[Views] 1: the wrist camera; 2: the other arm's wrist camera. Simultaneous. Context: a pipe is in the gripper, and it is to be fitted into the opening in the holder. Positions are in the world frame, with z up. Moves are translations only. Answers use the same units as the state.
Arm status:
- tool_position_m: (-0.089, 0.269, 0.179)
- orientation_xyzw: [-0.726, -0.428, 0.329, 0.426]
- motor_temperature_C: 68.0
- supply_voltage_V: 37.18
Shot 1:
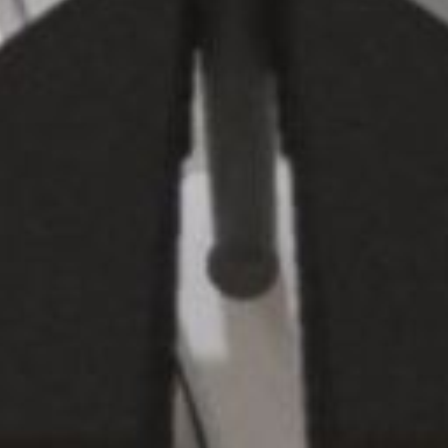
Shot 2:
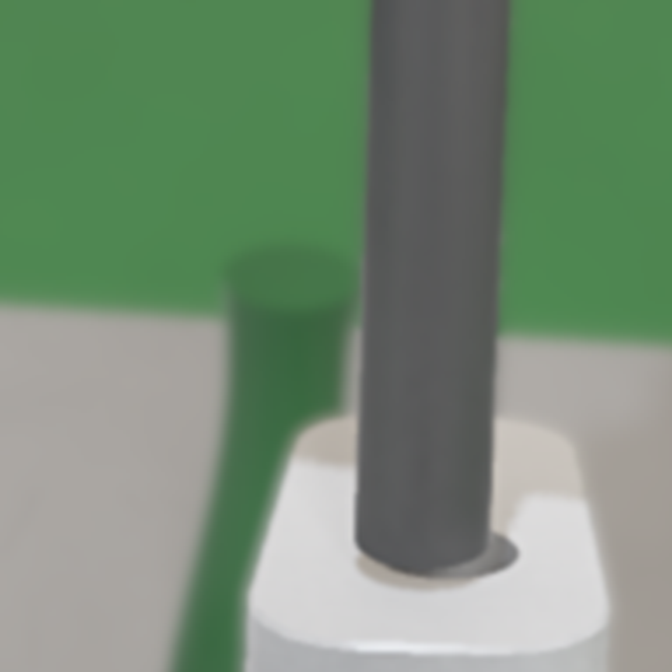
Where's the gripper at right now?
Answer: (-0.089, 0.269, 0.179)
